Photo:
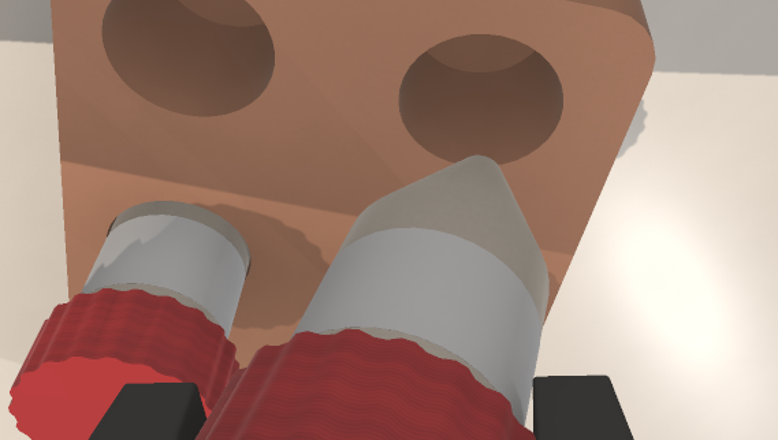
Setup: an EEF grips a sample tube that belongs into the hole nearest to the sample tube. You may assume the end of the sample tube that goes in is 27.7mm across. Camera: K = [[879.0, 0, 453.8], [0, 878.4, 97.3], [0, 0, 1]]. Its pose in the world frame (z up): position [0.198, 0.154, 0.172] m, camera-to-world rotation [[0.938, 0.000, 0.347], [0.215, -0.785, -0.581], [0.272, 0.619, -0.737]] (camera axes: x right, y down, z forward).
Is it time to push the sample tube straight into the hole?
Not yet. Tilt the sample tube's back end 11° right and 8° to the far side, pivoting on its tip. Then slide it straight in.
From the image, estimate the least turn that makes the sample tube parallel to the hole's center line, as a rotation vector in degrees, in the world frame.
[5, 13, 2]
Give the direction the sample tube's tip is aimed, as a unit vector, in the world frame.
[0.50, -0.09, -0.86]
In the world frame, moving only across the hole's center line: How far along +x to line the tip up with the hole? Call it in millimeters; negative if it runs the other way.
0
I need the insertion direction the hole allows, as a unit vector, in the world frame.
[0.30, 0.00, -0.95]
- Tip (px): [480, 174]
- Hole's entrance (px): [480, 104]
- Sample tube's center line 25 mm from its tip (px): [444, 275]
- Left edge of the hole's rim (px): [398, 104]
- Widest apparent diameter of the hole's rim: 165 px
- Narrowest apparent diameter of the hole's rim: 132 px
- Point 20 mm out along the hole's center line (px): [481, 180]
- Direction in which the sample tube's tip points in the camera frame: [0.22, -0.46, 0.86]
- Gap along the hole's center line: 19 mm
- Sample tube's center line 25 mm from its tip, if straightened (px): [481, 297]
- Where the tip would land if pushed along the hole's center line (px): [480, 103]
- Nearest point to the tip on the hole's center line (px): [481, 174]
